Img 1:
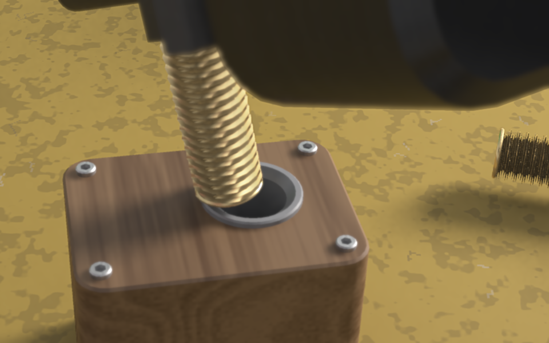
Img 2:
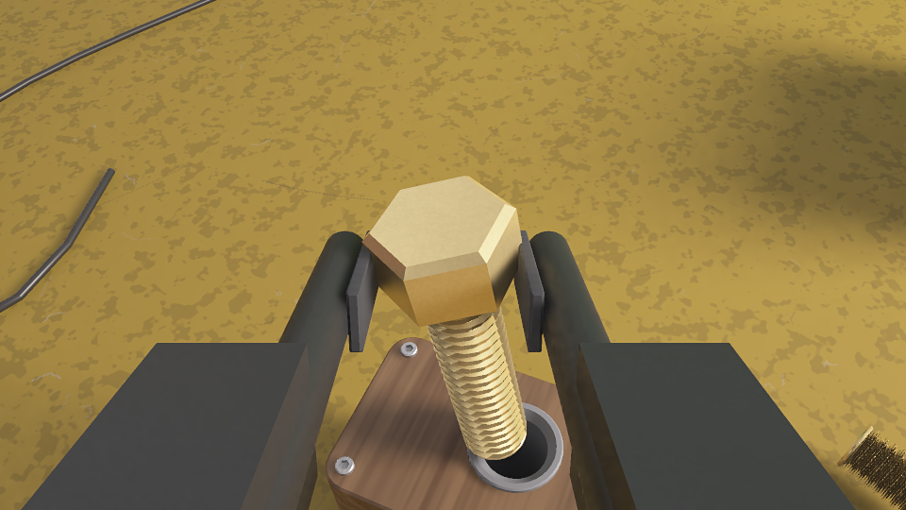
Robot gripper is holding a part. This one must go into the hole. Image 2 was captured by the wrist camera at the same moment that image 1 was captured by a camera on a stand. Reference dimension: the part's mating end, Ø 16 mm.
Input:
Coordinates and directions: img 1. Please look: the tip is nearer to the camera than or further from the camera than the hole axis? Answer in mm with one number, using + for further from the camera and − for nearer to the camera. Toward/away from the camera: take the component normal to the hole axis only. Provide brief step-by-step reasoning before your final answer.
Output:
Img 1: tip at (229, 187), hole at (251, 190)
Img 2: tip at (495, 432), hole at (515, 443)
Let g be the gap along the axis, d the offset away from img 1's camera, and s the offset to the right in img 1
s ≈ -5.1 mm
In img 1 it looks 0.6 mm out along the axis: 0.79 g + 0.61 d + 0.01 s = 0.6
In img 2 it looks -4.9 mm across the axis (right is positive): 0.48 d + 0.88 s = -4.9
Solving: g = 1.5 mm, d = -0.9 mm
=> -0.9
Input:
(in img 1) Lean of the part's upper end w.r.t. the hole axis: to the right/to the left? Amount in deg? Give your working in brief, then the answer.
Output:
Tip at (229, 187)
30 mm back along its center line: (205, 76)
If it were straight, that would be at (231, 74)
The difference has a component of 26.2 px to the left
At about 4.73 px/mm, that's 26.2 / 4.73 = 5.5 mm
Its upper end leans asin(5.5 / 30) = 11° that way, so its tip points to the right
=> left, 11°
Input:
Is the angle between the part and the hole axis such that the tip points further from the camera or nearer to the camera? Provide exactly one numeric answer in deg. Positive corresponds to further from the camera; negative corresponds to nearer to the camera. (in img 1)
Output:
0
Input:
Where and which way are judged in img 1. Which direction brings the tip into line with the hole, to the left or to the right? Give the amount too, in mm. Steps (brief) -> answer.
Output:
Tip at (229, 187), hole at (251, 190)
Gap along the axis ≈ 1.5 mm
Pushed straight in, it lands at (229, 192)
Its miss has a component of 22.3 px to the left
Scale that way ≈ 4.39 px/mm
Offset = 22.3 / 4.39 = 5.1 mm
=> right, 5.1 mm
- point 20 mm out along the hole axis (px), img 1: (254, 117)
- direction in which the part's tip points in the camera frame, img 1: [0.15, 0.79, 0.59]
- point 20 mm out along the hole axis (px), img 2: (517, 402)
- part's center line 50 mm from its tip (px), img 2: (457, 294)
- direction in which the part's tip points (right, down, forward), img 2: [0.19, 0.72, 0.67]
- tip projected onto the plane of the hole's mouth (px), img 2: (495, 435)
